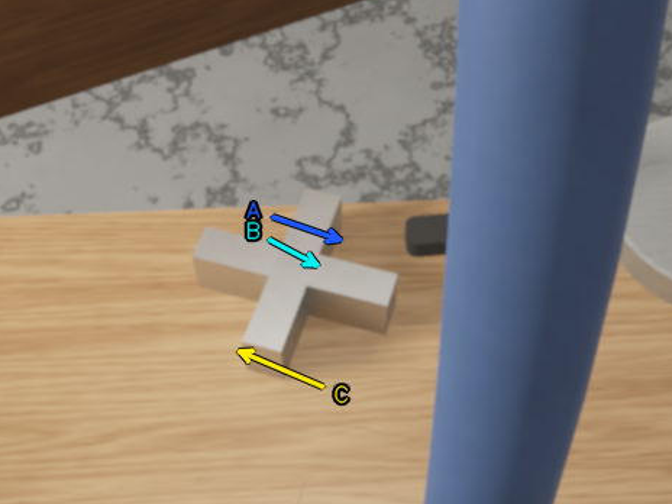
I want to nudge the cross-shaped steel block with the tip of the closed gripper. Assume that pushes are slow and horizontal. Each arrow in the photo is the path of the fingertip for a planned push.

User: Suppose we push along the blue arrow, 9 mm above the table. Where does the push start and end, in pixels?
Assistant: From (273, 217) to (339, 239)

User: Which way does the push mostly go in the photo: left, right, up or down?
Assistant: right

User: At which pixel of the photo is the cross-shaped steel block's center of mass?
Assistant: (295, 280)

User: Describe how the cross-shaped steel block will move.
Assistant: It slides, and turns clockwise by about 35° (seen from above).
